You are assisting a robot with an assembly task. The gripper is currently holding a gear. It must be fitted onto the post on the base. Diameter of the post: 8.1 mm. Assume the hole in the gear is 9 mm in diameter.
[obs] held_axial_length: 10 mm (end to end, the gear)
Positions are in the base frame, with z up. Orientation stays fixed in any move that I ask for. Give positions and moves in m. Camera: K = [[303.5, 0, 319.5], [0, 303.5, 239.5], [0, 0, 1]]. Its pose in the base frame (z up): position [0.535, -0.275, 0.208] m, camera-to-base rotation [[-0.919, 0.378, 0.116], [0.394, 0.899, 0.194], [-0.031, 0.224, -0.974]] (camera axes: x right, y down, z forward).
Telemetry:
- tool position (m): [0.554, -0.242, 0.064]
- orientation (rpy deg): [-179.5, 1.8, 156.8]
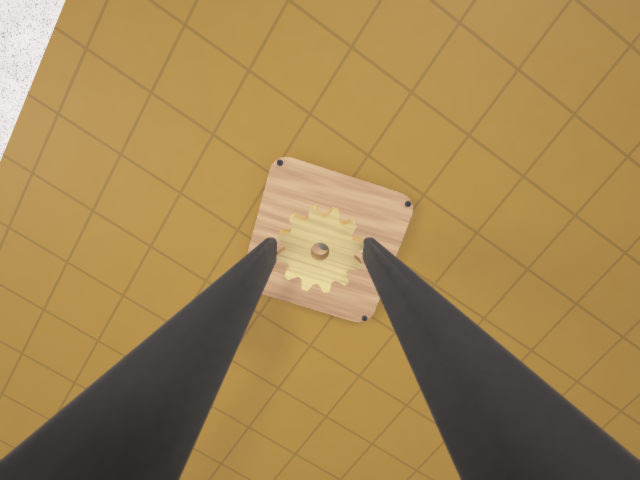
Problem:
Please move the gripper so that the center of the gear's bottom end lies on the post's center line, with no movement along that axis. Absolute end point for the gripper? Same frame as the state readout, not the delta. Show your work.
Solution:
Now at [0.554, -0.242, 0.064]
Move by [-0.003, 0.000, 0.000]
x: 0.554 - 0.003 = 0.551
y: -0.242 + 0.000 = -0.242
z: 0.064 + 0.000 = 0.064
Final answer: [0.551, -0.242, 0.064]
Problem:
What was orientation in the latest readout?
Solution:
[-179.5, 1.8, 156.8]
